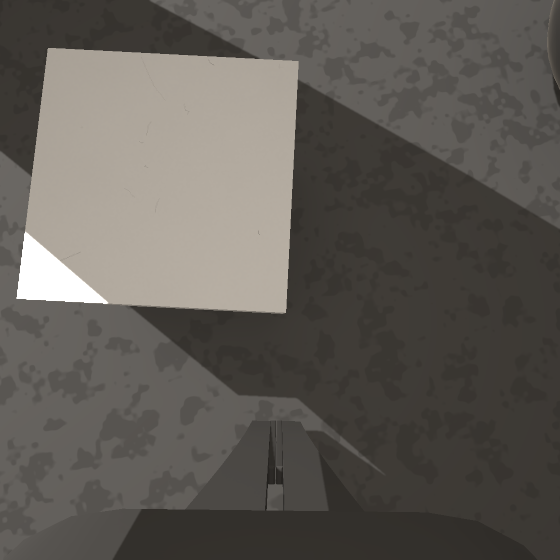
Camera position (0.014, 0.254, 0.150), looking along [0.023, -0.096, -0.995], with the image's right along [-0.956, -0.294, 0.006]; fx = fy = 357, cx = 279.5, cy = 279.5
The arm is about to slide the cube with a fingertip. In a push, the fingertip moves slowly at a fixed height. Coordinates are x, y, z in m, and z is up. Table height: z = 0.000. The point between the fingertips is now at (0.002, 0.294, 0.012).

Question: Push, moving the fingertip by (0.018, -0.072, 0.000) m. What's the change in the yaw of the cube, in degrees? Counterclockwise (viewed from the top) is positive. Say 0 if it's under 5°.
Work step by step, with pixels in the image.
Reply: The push goes from (276, 426) to (286, 231).
In the image, it goes mostly up.
The center of mass is at (193, 212). Projected to the push's height, it's at (205, 227).
The push's line passes right of the center of mass.
Pushing up, right of the center of mass, turns it counterclockwise.
Answer: 29

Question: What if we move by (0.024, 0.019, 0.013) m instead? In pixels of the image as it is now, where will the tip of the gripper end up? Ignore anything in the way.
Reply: (189, 473)
